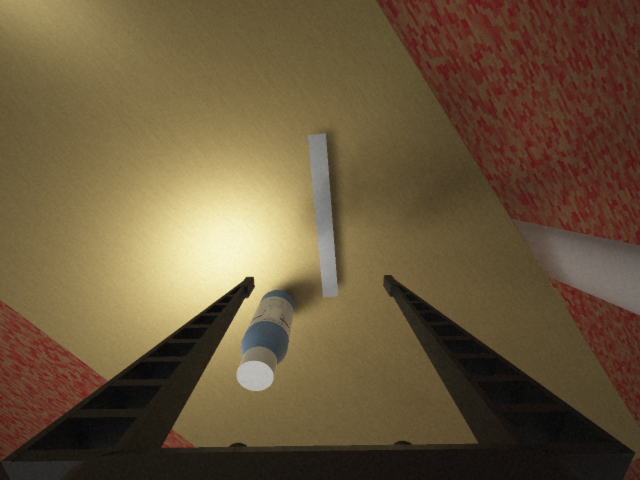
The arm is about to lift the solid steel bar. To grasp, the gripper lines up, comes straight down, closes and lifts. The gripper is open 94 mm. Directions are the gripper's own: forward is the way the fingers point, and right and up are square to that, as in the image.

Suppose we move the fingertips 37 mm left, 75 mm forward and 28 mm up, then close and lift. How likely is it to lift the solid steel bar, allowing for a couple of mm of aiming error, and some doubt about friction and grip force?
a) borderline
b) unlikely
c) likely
b

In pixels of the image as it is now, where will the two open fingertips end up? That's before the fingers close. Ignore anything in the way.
(235, 225) and (328, 224)

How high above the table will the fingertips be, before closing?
11 mm
